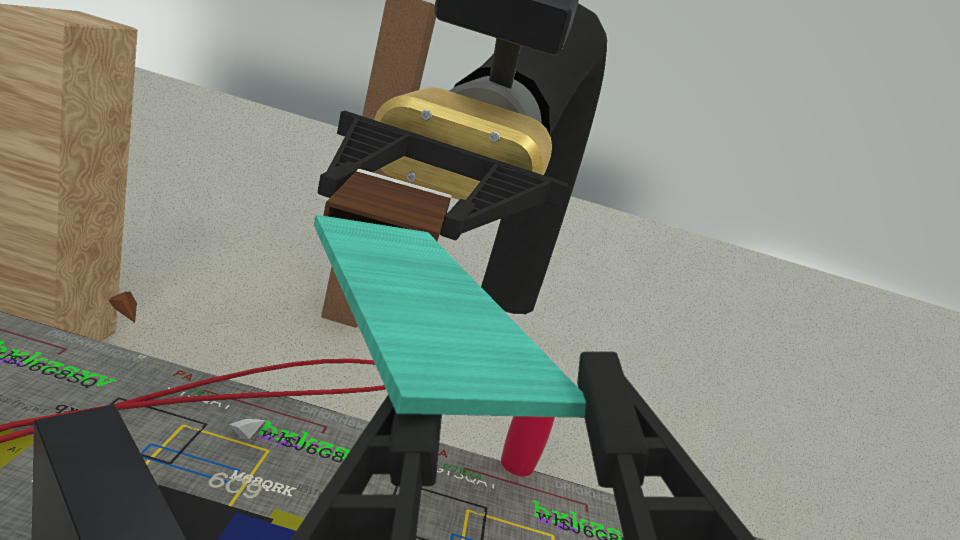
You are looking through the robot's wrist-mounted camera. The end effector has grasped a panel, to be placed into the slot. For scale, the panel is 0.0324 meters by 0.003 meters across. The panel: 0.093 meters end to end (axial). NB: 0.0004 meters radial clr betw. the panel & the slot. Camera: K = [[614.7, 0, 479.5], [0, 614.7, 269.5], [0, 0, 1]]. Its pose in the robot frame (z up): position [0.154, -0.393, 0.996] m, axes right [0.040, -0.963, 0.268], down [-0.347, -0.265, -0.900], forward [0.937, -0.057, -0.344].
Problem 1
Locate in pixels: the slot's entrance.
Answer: (380,226)

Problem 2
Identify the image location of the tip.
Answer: (372,228)

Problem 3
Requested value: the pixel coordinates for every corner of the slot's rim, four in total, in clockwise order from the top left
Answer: (329,206), (433,235), (430,247), (327,218)

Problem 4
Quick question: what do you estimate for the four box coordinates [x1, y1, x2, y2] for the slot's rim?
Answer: [327, 206, 433, 247]

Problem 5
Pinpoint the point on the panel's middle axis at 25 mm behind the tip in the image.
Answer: (394,258)

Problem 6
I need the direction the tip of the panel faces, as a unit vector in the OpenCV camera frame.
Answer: [-0.36, -0.35, 0.86]

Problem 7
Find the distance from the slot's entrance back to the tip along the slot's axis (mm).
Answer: 17.7

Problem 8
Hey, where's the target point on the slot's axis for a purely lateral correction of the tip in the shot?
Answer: (367,247)

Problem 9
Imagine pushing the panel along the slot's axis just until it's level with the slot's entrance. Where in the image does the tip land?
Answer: (385,209)

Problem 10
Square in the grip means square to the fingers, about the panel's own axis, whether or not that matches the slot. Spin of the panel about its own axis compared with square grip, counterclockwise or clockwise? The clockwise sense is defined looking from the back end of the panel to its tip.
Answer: clockwise

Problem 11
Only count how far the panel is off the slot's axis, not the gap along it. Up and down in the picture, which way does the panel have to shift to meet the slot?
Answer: Down

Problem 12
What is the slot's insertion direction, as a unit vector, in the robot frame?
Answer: [1.00, 0.00, 0.05]

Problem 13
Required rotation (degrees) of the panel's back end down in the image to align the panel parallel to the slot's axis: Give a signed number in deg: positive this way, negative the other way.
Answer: +1

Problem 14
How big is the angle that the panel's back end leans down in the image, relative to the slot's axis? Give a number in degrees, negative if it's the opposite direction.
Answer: -1

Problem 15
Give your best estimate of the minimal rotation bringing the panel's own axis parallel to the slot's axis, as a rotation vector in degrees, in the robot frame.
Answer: [1, -7, -23]

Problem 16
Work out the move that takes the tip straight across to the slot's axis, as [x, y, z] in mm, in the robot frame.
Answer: [0.3, 0.2, -5.9]

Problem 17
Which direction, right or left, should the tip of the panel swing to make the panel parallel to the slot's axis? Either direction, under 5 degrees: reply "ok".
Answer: right

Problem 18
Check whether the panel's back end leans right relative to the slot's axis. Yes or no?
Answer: yes
